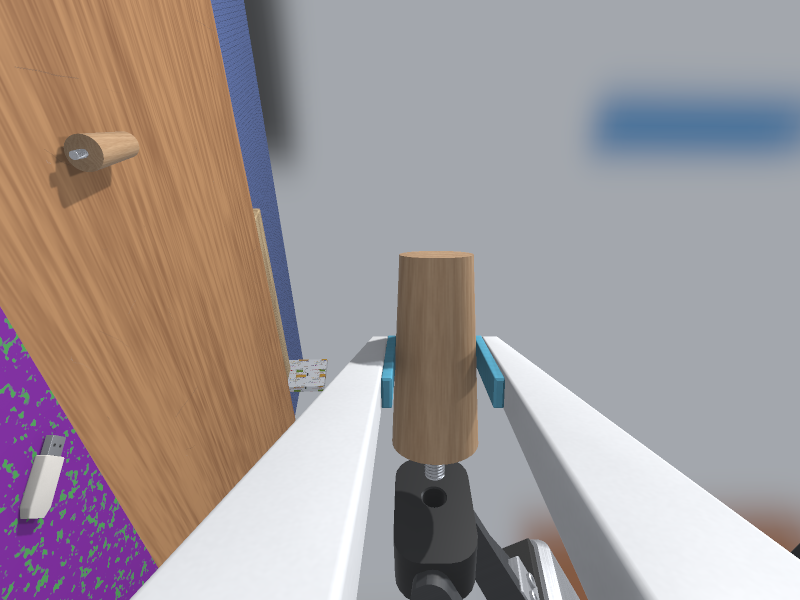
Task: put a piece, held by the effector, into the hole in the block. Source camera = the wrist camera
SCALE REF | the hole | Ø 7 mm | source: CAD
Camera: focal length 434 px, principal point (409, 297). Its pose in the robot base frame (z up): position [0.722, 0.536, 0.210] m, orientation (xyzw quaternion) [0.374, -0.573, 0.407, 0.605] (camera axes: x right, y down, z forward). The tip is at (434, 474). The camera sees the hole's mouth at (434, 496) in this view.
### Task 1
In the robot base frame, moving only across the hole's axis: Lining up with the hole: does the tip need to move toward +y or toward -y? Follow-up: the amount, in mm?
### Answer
0 mm

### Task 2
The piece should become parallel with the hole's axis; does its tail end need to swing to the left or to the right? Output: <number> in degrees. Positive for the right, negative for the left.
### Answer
0.3

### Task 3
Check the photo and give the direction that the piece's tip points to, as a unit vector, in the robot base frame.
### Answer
[-0.98, 0.20, 0.00]

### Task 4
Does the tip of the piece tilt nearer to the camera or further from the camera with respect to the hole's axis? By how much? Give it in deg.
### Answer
12.2° nearer

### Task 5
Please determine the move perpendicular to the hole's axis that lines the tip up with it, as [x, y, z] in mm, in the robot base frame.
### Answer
[0.0, 0.3, -0.2]

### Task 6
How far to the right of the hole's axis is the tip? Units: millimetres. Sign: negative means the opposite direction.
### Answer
0

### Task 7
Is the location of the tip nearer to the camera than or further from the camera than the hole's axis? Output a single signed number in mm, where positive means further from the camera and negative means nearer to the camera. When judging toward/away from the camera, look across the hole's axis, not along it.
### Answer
0
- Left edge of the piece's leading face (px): (424, 474)
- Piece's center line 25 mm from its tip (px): (435, 395)
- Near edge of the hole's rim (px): (433, 506)
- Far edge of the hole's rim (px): (434, 487)
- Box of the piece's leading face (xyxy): [424, 469, 444, 480]
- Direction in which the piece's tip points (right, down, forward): [0.00, 0.98, 0.20]
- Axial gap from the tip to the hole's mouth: 8 mm
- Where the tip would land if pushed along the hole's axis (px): (434, 495)
